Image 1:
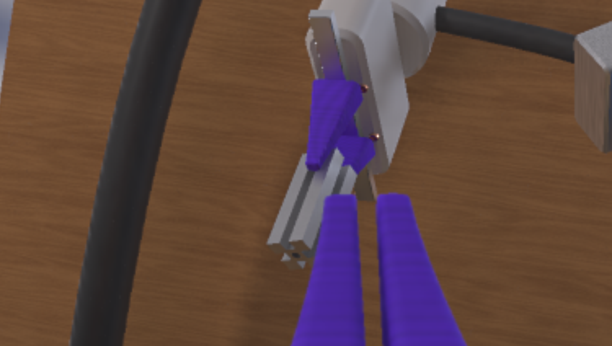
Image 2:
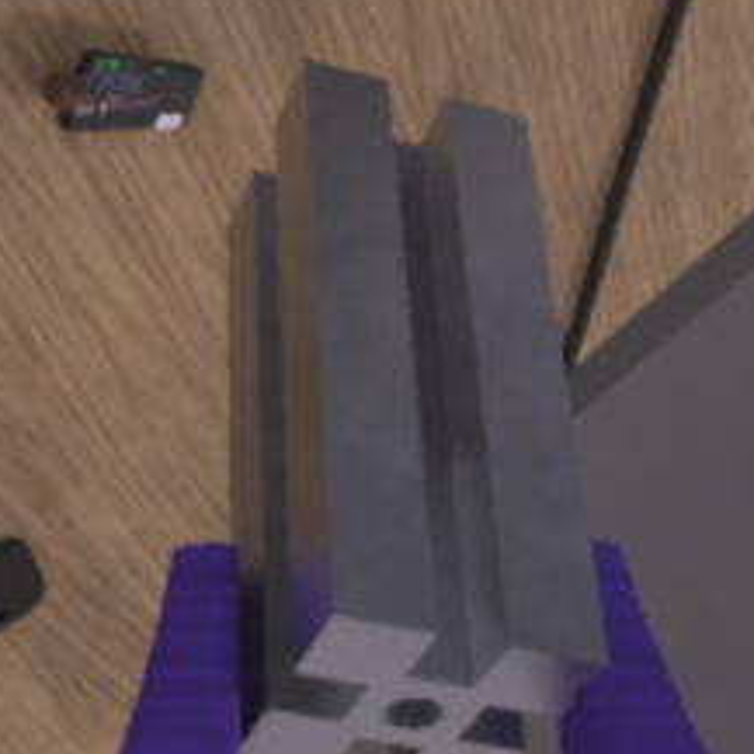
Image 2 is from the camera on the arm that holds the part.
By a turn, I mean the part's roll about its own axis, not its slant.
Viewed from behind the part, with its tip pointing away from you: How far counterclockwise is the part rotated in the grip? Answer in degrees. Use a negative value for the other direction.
-20
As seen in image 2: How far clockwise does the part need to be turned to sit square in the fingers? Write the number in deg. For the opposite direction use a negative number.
-20
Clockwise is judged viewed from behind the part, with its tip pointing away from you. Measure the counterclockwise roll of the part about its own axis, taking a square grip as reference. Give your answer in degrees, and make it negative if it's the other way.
-20
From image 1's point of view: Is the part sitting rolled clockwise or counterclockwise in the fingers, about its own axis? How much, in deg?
Counterclockwise, 20 degrees
